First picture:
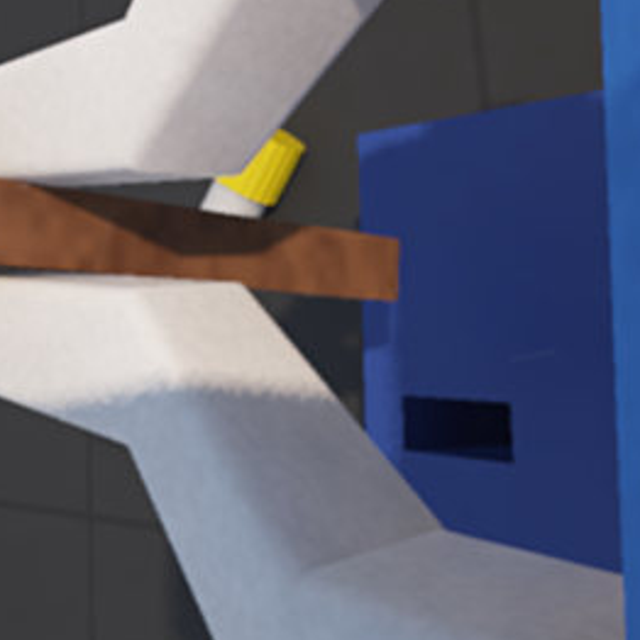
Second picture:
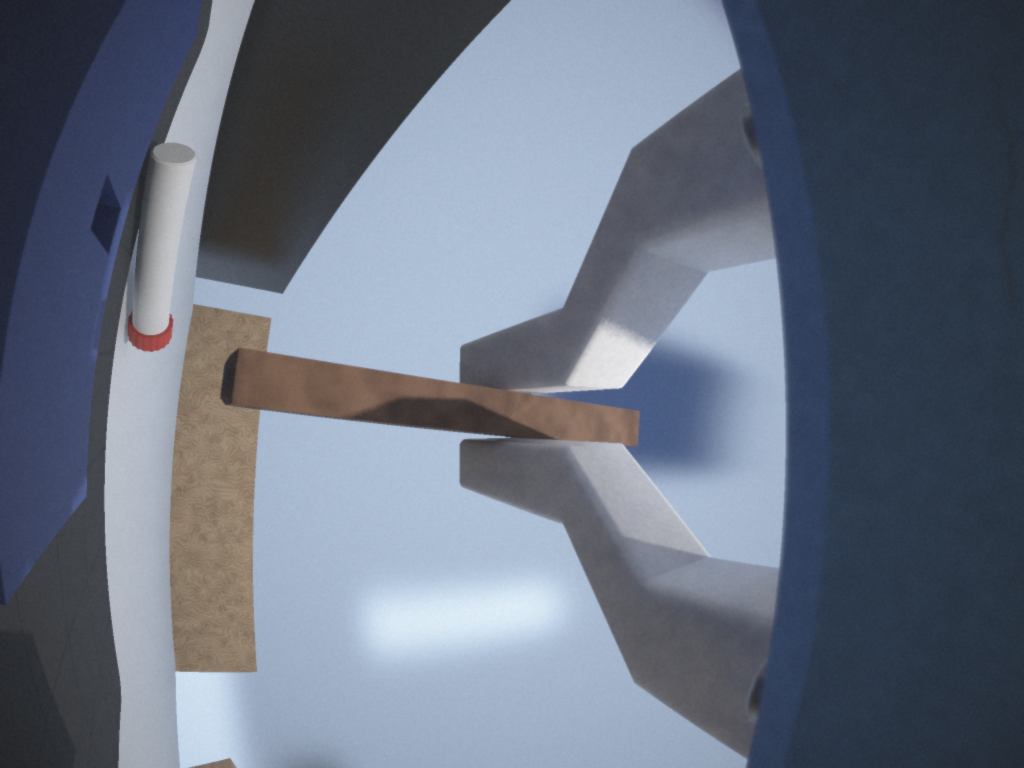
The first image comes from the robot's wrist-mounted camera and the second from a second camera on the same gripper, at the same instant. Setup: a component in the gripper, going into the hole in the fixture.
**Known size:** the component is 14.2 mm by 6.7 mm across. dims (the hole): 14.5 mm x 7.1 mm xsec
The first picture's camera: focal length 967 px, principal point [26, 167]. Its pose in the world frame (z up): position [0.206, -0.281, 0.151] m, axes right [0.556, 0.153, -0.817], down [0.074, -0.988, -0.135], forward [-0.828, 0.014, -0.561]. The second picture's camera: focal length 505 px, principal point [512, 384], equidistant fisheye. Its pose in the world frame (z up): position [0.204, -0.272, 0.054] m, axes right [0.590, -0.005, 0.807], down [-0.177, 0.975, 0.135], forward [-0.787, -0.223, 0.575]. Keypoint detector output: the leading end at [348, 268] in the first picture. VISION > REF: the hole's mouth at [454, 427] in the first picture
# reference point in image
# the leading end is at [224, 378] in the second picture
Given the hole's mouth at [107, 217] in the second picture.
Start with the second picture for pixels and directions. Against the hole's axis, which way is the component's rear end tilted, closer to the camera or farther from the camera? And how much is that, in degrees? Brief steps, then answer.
If it were straight, the component would be seen about 93° from end-on
It's seen about 93° from end-on
Its rear end leans 93 - 93 = 0°
Answer: 0°

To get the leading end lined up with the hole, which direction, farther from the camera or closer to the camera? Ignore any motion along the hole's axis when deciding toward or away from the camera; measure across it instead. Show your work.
The second picture: leading end at [224, 378], hole at [107, 217]
The first picture: leading end at [348, 268], hole at [454, 427]
Let g be the gap along the axis, d the offset away from the second picture's camera, and s the offset downward in the second picture
s ≈ 17.9 mm
In the second picture it looks 19.1 mm out along the axis: 0.97 g + 0.23 d - 0.03 s = 19.1
In the first picture it looks 8.8 mm out along the axis: 0.52 g + 0.85 d + 0.01 s = 8.8
Solving: g = 20.9 mm, d = -2.6 mm
Answer: farther

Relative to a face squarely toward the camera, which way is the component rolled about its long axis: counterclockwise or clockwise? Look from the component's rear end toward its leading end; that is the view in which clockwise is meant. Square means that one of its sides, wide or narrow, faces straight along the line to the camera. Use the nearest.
clockwise

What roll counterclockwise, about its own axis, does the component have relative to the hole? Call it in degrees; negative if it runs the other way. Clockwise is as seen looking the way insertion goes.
-4

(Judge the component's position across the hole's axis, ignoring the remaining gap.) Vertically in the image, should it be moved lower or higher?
Higher

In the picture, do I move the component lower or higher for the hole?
Move it higher in the picture.
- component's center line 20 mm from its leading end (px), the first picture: [226, 254]
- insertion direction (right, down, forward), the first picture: [0.82, 0.13, 0.56]
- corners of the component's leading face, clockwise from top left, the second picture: [230, 354], [224, 394], [220, 397], [224, 363]
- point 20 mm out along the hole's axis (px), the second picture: [242, 244]
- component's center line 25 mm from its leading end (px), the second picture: [394, 401]
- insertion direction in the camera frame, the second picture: [-0.81, -0.14, -0.57]
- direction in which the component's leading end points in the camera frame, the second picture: [-0.81, -0.14, -0.57]
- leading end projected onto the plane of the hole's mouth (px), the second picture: [77, 355]
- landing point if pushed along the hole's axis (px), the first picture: [452, 281]
